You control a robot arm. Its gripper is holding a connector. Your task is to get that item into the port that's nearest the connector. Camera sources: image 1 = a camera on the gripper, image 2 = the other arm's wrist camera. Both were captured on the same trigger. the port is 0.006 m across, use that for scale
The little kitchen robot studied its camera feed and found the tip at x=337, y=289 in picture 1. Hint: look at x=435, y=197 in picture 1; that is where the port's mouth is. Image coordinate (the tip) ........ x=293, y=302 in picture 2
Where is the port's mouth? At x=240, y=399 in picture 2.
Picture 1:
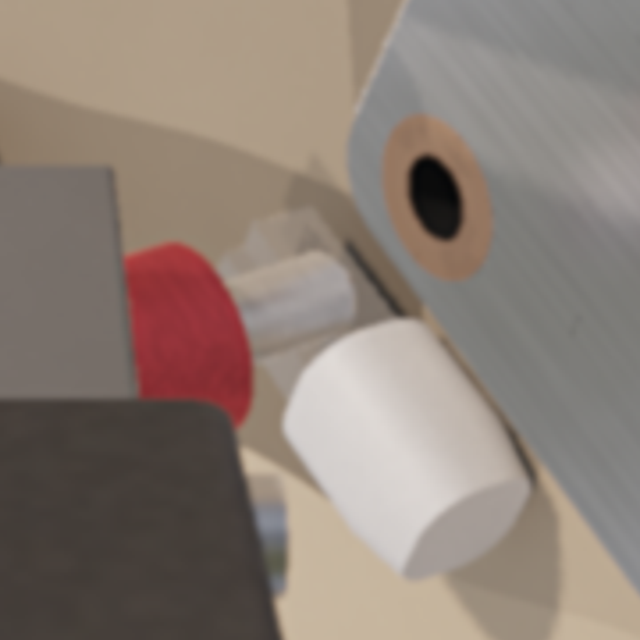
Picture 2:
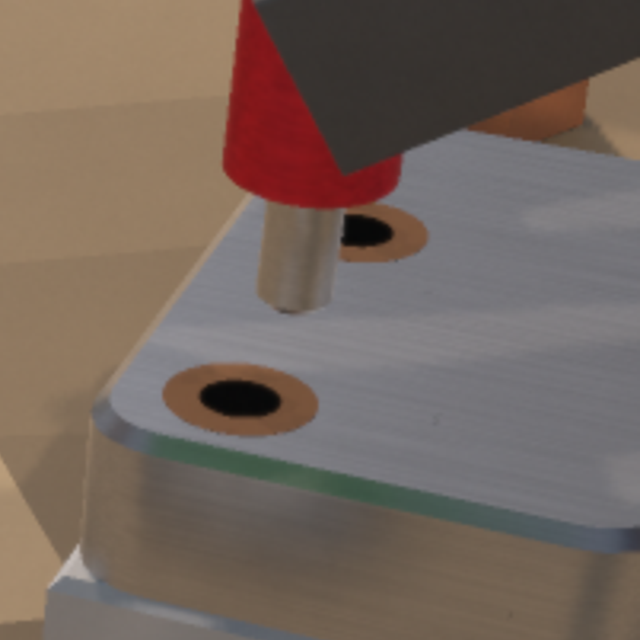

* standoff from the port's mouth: 9.8 mm
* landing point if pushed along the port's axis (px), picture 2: x=280, y=419
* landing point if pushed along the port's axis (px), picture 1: x=457, y=253
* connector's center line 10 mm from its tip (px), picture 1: x=209, y=333
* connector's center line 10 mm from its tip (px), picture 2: x=308, y=181
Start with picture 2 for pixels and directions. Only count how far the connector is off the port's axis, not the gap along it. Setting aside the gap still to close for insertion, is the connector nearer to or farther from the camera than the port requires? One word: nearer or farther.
nearer
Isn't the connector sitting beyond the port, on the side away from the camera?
No
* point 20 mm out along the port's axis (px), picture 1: x=184, y=269
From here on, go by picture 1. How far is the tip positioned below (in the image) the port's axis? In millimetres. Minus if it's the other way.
+3.9
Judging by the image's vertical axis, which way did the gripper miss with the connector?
Down
